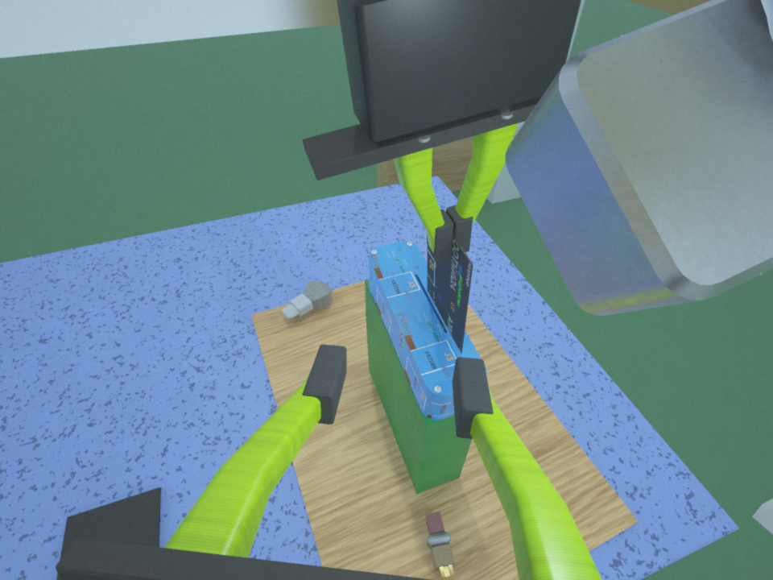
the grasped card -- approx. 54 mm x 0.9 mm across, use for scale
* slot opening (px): (430, 301)
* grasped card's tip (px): (443, 320)
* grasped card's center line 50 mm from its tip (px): (445, 272)
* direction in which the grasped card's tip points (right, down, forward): [0.08, 0.61, 0.79]
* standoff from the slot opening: 2.9 mm
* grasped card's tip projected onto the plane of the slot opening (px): (443, 322)

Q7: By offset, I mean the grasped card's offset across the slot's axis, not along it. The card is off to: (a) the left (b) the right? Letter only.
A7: b

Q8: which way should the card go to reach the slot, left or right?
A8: left

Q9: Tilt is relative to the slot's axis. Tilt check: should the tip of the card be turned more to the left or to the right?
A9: left

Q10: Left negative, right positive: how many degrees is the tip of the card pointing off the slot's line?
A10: 5.5°

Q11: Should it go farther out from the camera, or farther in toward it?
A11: Farther out from the camera, 16.1 mm.

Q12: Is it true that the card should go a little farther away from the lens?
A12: Yes

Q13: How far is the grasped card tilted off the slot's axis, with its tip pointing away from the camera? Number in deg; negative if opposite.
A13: 3.6
